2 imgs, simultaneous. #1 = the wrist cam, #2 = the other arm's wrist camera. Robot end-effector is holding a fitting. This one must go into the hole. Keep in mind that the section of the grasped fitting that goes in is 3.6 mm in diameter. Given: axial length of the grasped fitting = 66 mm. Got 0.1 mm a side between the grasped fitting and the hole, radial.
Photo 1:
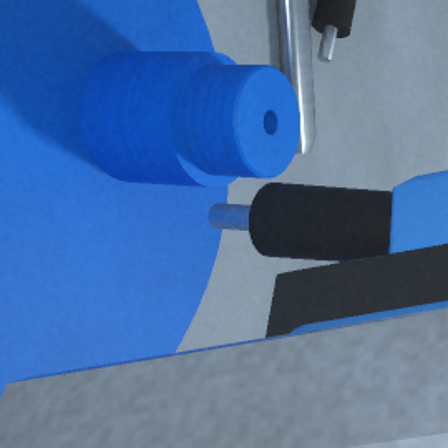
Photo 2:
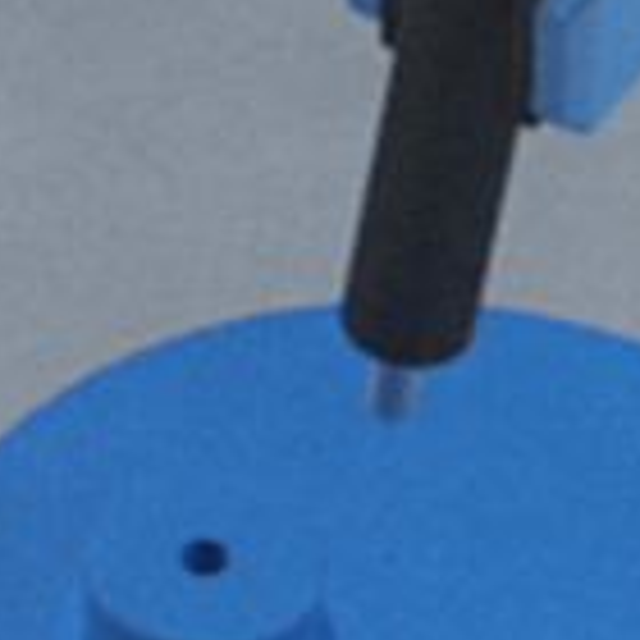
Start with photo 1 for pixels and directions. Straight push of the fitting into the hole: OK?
Not yet. Move the fitting 14.3 mm up in the image and 14.4 mm farther from the camera. Then guide it straight in.
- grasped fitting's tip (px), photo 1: (216, 215)
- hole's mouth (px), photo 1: (271, 122)
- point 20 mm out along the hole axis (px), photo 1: (386, 126)
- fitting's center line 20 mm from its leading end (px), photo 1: (342, 224)
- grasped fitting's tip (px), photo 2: (388, 407)
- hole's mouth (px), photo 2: (204, 556)
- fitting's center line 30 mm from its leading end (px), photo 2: (456, 92)
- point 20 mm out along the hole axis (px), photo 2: (223, 360)
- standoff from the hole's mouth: 1.5 mm
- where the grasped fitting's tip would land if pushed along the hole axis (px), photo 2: (385, 421)
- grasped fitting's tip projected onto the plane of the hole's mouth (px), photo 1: (207, 214)
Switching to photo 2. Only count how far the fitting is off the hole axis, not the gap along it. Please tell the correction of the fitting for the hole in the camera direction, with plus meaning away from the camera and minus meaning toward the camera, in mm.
-16.2 mm
